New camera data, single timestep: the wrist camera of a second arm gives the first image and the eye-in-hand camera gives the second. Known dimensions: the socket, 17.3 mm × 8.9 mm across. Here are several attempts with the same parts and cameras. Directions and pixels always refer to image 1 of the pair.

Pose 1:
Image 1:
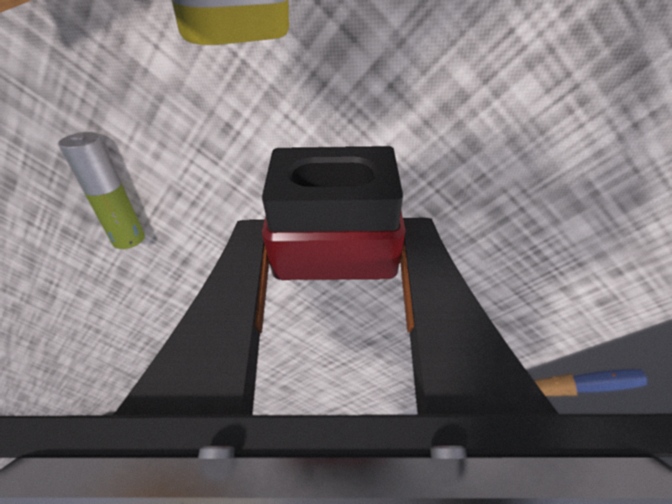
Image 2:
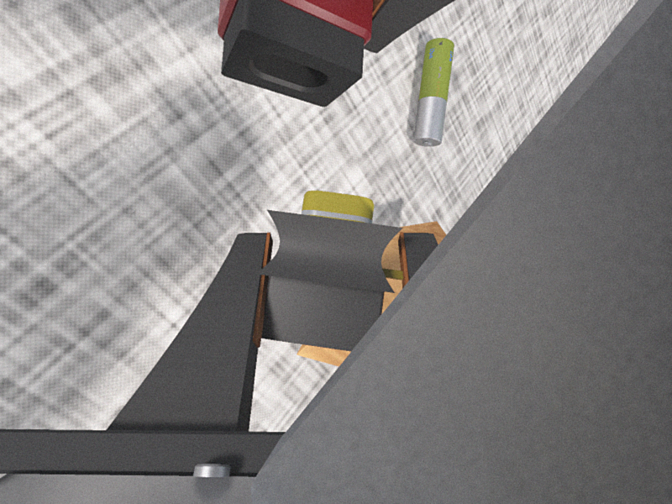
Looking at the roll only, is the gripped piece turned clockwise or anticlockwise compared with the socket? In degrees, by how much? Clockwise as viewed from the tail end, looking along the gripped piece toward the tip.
31° anticlockwise
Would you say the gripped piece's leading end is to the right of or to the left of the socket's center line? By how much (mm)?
14 mm left
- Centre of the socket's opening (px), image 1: (332, 171)
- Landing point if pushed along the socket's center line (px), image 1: (264, 172)
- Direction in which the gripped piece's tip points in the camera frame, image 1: [-0.07, 0.69, 0.72]

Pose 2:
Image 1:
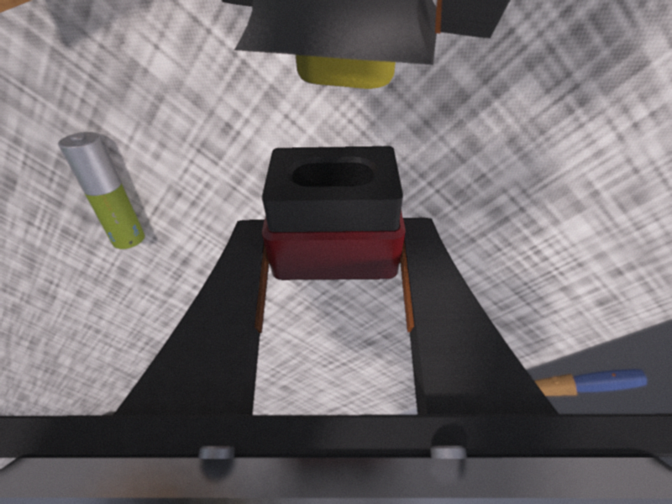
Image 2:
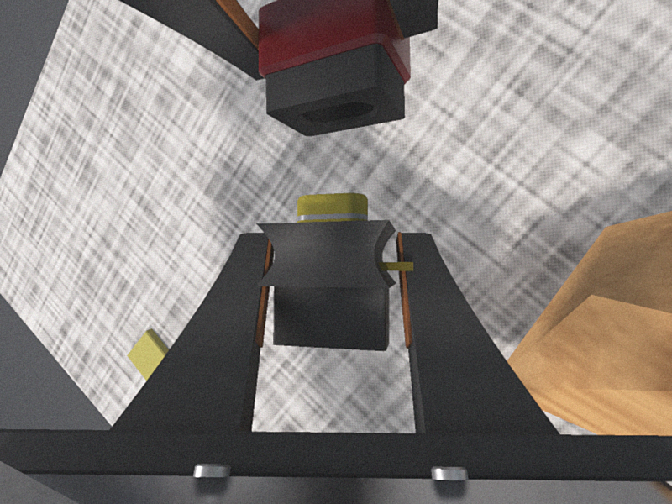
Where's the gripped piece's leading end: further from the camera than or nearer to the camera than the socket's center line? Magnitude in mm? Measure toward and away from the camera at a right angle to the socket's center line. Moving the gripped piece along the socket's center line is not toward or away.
2 mm further
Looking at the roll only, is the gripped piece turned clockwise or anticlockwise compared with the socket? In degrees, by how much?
13° clockwise
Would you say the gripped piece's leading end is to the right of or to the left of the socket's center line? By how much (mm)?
3 mm right
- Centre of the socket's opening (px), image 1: (332, 171)
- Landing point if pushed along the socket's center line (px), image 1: (345, 165)
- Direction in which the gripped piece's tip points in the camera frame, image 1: [0.02, 0.65, 0.76]
